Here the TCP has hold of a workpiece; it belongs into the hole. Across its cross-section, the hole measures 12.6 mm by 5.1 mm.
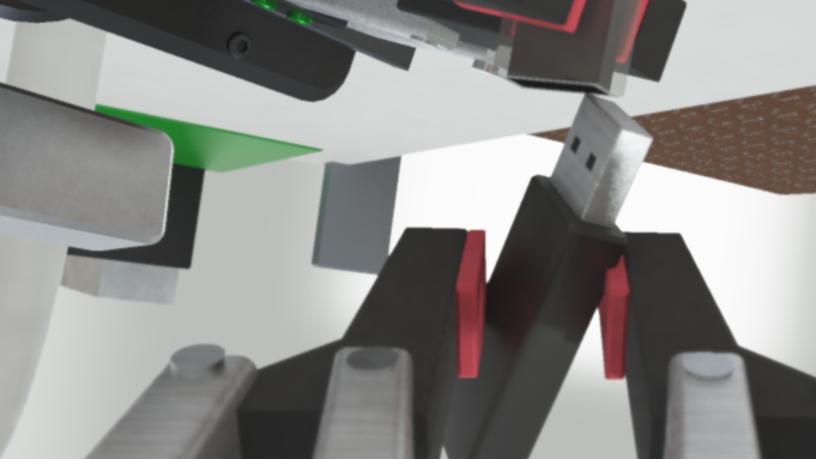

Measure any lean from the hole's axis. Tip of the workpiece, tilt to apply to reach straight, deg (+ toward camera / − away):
-22°
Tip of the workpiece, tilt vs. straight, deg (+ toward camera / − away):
22°
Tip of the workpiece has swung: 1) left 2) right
2
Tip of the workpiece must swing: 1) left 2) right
1
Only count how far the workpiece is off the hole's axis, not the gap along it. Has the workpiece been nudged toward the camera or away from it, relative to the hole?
Toward it
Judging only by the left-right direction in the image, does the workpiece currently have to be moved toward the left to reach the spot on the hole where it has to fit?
Yes
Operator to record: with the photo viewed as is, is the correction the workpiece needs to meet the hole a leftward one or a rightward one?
Leftward
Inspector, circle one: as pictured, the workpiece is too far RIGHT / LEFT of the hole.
Right
